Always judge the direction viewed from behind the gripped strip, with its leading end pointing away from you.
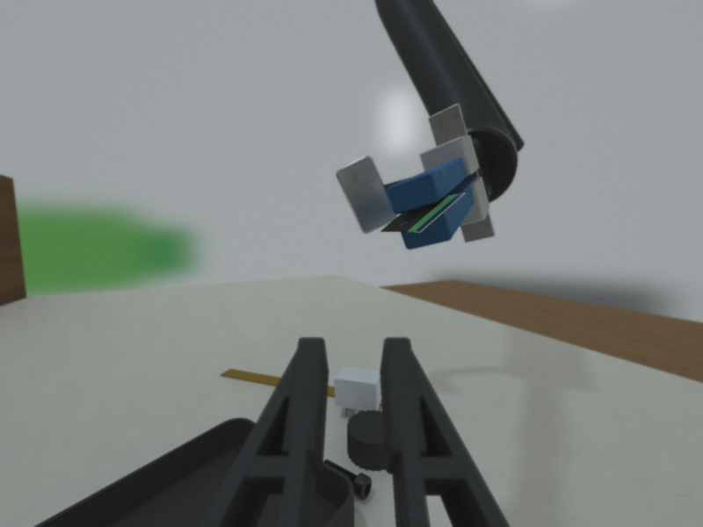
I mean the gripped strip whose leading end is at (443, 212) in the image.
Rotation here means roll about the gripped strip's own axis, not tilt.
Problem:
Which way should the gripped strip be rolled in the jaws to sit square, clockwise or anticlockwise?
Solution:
Anticlockwise
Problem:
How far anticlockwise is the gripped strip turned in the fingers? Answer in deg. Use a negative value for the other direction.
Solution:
-16
